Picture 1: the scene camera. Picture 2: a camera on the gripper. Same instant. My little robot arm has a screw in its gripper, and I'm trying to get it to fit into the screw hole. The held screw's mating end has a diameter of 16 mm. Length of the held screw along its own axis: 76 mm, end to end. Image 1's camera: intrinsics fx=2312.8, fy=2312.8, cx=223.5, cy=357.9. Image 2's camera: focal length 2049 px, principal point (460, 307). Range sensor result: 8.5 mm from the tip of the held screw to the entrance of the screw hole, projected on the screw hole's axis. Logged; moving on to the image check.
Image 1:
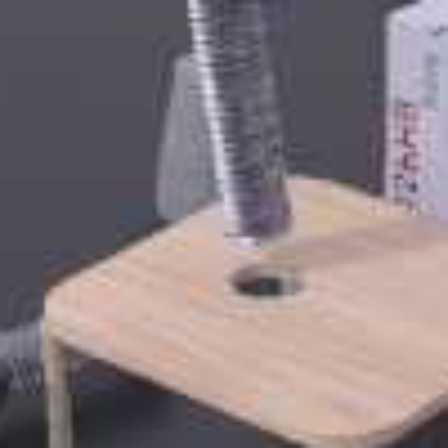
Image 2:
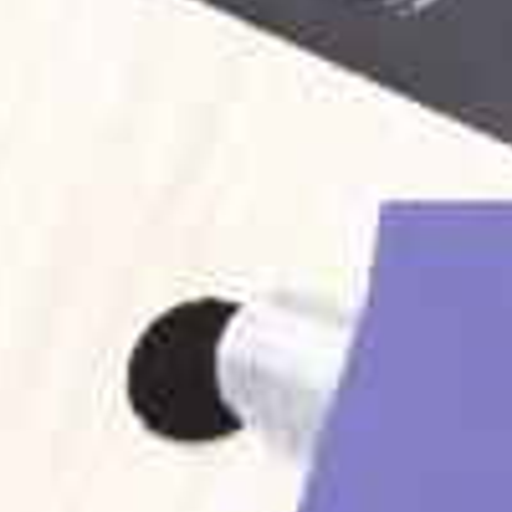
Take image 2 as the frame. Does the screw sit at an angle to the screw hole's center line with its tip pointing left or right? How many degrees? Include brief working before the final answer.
Tip at (289, 361)
10 mm back along its center line: (312, 375)
If it were straight, that would be at (313, 387)
The difference has a component of 0.5 px left
At about 9.79 px/mm, that's 0.5 / 9.79 = 0.1 mm
Its tail end leans asin(0.1 / 10) = 1° that way, so its tip points right
So: right, 1°
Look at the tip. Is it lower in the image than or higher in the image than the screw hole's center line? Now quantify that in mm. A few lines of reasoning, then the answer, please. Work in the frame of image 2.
Tip at (289, 361), screw hole at (206, 376)
Gap along the axis ≈ 8.5 mm
Pushed straight in, it lands at (271, 340)
Its miss has a component of 30.0 px toward the top of the picture
Scale that way ≈ 8.94 px/mm
Offset = 30.0 / 8.94 = 3.4 mm
So: higher, 3.4 mm
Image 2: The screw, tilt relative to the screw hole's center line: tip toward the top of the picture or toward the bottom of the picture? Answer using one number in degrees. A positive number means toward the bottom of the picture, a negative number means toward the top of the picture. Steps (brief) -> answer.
Tip at (289, 361)
10 mm back along its center line: (312, 375)
If it were straight, that would be at (313, 387)
The difference has a component of 12.3 px toward the top of the picture
At about 9.63 px/mm, that's 12.3 / 9.63 = 1.3 mm
Its tail end leans asin(1.3 / 10) = 7° that way, so its tip points toward the bottom of the picture
So: 7
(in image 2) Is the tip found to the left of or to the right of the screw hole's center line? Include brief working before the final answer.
Tip at (289, 361), screw hole at (206, 376)
Gap along the axis ≈ 8.5 mm
Pushed straight in, it lands at (271, 340)
Its miss has a component of 65.5 px right
Scale that way ≈ 9.16 px/mm
Offset = 65.5 / 9.16 = 7.2 mm
So: right
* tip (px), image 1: (260, 231)
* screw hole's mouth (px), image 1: (267, 280)
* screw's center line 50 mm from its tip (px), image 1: (227, 26)
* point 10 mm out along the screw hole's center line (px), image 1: (266, 240)
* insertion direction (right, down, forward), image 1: [0.03, 0.87, 0.50]
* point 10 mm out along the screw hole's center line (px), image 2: (226, 402)
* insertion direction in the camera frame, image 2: [-0.31, -0.24, 0.92]
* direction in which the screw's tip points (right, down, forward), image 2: [-0.31, -0.11, 0.95]
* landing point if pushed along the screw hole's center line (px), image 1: (261, 264)
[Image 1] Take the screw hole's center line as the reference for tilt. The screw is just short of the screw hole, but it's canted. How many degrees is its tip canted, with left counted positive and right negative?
-7°
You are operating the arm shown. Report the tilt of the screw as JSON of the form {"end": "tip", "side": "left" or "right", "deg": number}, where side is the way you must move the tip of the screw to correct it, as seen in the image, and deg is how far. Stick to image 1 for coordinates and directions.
{"end": "tip", "side": "left", "deg": 7}
